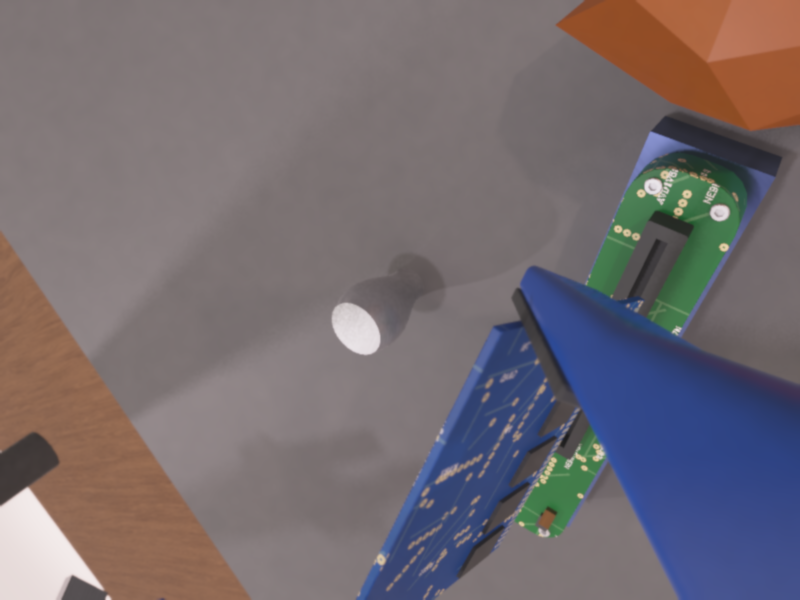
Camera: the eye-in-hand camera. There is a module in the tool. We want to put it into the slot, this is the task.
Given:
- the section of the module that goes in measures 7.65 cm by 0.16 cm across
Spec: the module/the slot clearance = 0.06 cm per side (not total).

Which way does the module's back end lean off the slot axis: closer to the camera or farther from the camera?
closer
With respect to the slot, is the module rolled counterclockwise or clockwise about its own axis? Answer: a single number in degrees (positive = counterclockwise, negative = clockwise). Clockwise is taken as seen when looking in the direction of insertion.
-1
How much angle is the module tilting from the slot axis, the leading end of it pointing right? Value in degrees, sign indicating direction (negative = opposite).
+12
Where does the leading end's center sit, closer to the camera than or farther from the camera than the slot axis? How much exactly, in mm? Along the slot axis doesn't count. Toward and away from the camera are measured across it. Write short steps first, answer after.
Leading end at (563, 431), slot at (603, 357)
Gap along the axis ≈ 29.1 mm
Pushed straight in, it lands at (599, 367)
Its miss has a component of 10.9 px farther from the camera
Scale that way ≈ 2.85 px/mm
Offset = 10.9 / 2.85 = 3.8 mm
Answer: farther, 3.8 mm
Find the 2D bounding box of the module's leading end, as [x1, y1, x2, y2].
[496, 302, 641, 542]
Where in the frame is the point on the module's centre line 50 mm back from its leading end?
(457, 494)
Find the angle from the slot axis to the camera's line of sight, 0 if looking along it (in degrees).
38°
